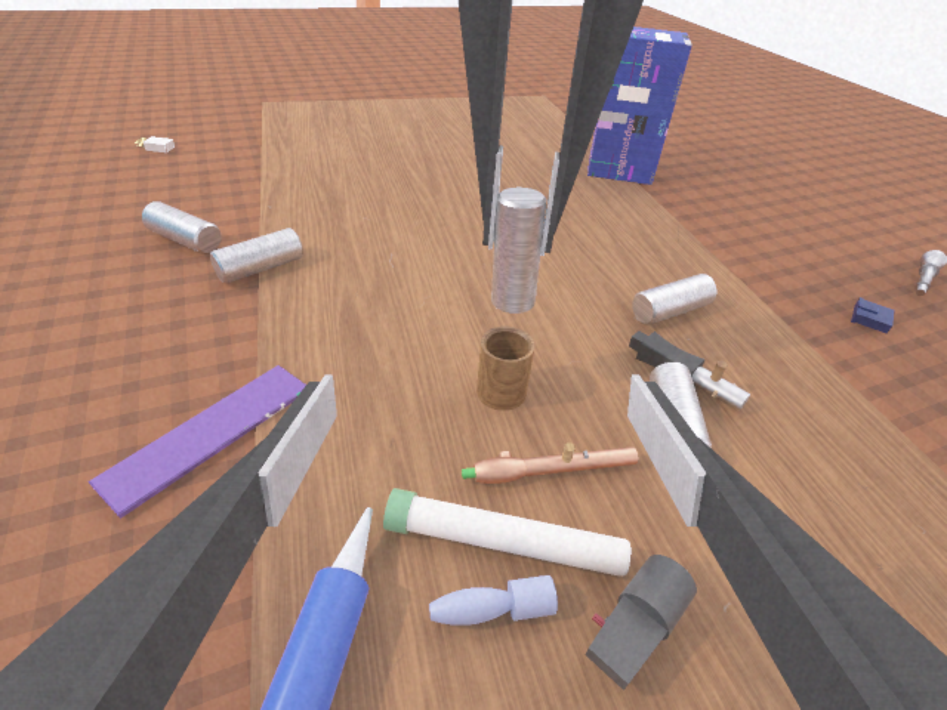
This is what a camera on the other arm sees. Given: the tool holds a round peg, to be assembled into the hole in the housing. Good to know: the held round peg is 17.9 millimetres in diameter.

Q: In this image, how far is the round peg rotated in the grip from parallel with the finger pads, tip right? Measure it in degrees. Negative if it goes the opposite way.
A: 2

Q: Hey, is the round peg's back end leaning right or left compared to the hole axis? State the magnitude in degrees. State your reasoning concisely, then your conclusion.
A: Tip at (513, 303)
30 mm back along its center line: (518, 235)
If it were straight, that would be at (521, 238)
The difference has a component of 3.2 px left
At about 2.68 px/mm, that's 3.2 / 2.68 = 1.2 mm
Its back end leans asin(1.2 / 30) = 2° that way, so its tip points right
Answer: 2° left

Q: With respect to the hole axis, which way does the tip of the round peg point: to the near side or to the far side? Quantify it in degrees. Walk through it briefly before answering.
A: Tip at (513, 303)
30 mm back along its center line: (518, 235)
If it were straight, that would be at (521, 238)
The difference has a component of 3.2 px to the far side
At about 1.36 px/mm, that's 3.2 / 1.36 = 2.4 mm
Its back end leans asin(2.4 / 30) = 5° that way, so its tip points to the near side
Answer: 5° to the near side

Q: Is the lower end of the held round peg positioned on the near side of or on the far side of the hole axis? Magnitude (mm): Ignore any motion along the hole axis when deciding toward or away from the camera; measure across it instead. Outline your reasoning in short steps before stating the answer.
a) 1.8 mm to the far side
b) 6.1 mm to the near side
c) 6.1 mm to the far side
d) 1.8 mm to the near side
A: Tip at (513, 303), hole at (507, 343)
Gap along the axis ≈ 16.6 mm
Pushed straight in, it lands at (509, 334)
Its miss has a component of 9.3 px to the far side
Scale that way ≈ 1.52 px/mm
Offset = 9.3 / 1.52 = 6.1 mm
Answer: c

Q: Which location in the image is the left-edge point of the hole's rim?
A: (486, 340)

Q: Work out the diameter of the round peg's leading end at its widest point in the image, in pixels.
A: 38

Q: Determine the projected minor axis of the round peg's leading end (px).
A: 20

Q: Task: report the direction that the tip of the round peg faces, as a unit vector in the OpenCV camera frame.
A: [-0.04, 0.80, 0.60]

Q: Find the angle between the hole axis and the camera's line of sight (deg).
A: 49

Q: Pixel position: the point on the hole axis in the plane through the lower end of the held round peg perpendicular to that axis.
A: (511, 312)

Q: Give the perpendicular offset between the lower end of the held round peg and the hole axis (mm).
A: 6.1

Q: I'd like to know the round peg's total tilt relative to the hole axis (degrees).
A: 5
